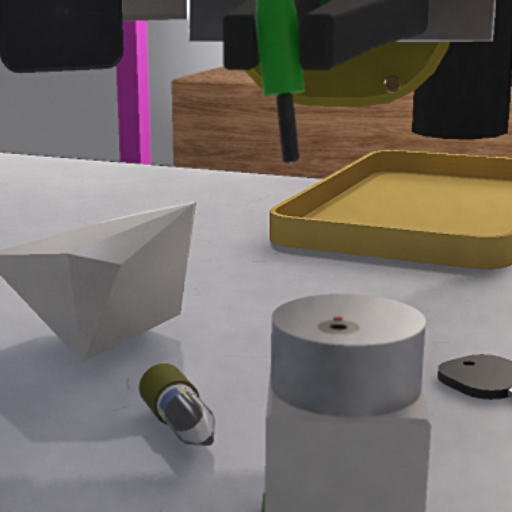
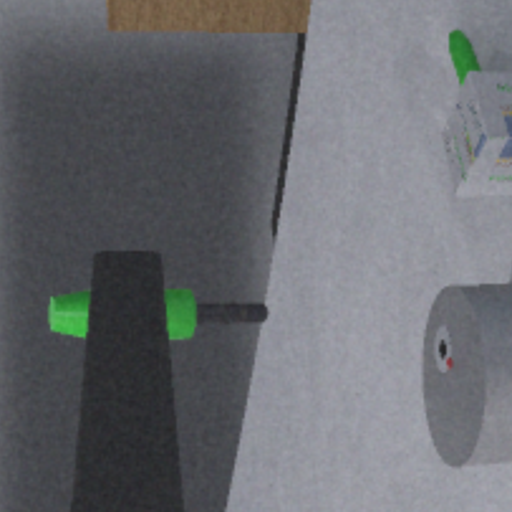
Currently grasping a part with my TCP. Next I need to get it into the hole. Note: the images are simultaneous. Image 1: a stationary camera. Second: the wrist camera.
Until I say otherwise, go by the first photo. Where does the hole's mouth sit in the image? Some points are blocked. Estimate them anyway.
[338, 327]

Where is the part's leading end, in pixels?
[291, 162]

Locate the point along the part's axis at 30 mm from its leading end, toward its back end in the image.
[275, 13]

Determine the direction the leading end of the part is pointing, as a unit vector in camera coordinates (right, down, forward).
[0.12, 0.99, 0.12]

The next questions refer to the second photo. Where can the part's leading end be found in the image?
[265, 312]

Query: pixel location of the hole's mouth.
[443, 349]

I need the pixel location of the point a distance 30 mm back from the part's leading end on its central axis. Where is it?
[94, 314]

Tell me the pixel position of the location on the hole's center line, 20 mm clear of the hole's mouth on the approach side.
[340, 354]

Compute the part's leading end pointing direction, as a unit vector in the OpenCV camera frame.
[0.97, 0.04, 0.24]

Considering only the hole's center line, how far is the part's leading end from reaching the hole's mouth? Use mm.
35 mm

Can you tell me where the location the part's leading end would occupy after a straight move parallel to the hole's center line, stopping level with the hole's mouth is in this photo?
[456, 306]

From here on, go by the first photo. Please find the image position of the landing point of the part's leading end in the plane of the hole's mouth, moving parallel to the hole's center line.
[288, 322]

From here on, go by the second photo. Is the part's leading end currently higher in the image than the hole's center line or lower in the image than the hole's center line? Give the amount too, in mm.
higher, 8 mm

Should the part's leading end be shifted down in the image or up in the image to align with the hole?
down

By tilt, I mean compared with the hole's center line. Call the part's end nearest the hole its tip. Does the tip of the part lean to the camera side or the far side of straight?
It leans to the far side, by 14°.

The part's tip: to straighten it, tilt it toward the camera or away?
Toward, by 14°.

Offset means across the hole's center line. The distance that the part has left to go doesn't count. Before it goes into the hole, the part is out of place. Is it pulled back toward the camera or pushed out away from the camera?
Pulled back

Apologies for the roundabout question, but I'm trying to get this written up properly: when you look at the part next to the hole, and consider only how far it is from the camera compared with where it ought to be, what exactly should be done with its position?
Move it farther from the camera
